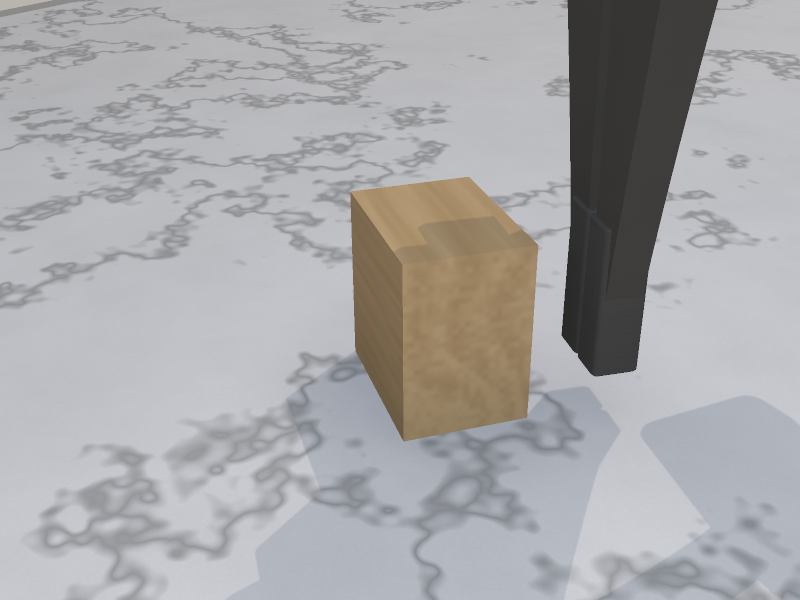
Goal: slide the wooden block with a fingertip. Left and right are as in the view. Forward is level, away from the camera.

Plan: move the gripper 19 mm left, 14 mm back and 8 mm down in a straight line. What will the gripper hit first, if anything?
The wooden block
